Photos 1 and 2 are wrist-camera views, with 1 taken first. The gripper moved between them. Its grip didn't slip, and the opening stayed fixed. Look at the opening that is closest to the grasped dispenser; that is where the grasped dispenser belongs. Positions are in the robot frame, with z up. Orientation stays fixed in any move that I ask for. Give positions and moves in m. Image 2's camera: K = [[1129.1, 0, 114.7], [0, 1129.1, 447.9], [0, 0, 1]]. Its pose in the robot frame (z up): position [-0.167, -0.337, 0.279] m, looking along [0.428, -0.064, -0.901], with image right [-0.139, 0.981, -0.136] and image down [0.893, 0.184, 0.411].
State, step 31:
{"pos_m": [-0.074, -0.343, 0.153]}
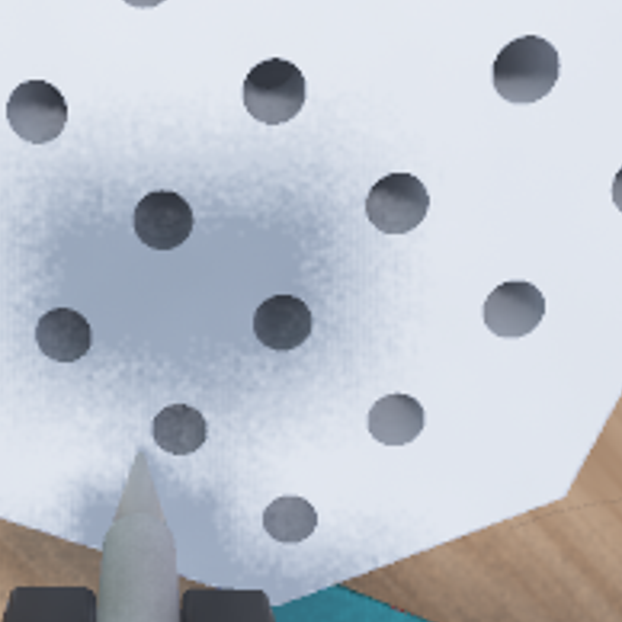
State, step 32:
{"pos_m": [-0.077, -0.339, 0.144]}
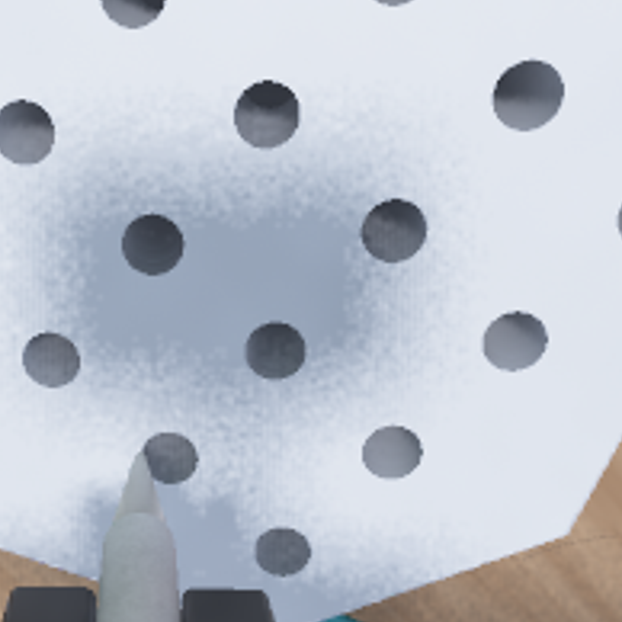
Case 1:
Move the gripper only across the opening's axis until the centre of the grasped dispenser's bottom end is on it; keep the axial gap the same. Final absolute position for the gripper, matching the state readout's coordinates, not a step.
[-0.078, -0.333, 0.144]
